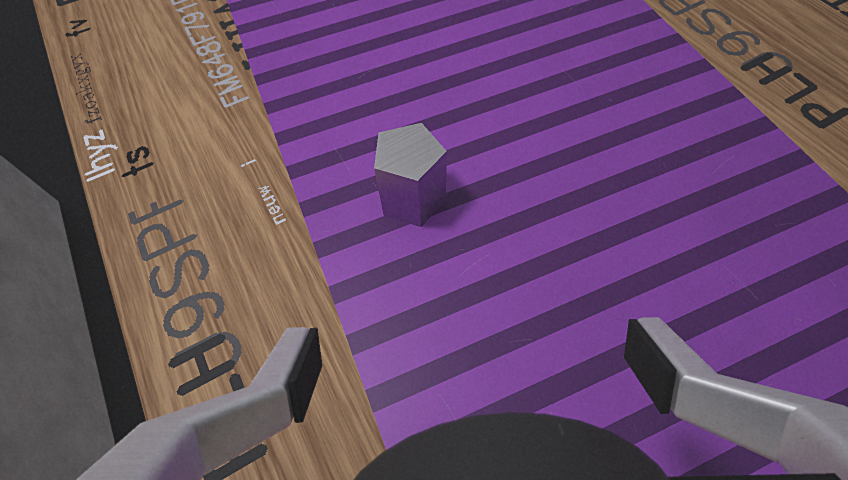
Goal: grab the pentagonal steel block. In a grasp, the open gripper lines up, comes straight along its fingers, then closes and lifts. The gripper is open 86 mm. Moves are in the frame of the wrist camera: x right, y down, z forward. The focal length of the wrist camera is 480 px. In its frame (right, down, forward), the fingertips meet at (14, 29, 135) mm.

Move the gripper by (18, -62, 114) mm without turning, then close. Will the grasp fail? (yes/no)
yes

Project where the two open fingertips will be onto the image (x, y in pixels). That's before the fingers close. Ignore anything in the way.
(402, 179) and (567, 173)

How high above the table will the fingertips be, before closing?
27 mm

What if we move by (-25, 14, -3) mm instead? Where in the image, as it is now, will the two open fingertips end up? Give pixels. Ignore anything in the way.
(226, 398) and (537, 390)

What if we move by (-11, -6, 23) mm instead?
(303, 313) and (563, 306)

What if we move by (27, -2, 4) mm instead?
(417, 336) and (714, 328)

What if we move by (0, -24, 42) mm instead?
(344, 256) and (577, 249)

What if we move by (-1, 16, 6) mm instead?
(321, 396) and (614, 388)

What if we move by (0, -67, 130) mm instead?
(371, 173) and (526, 168)

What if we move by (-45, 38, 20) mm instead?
(195, 448) and (459, 442)
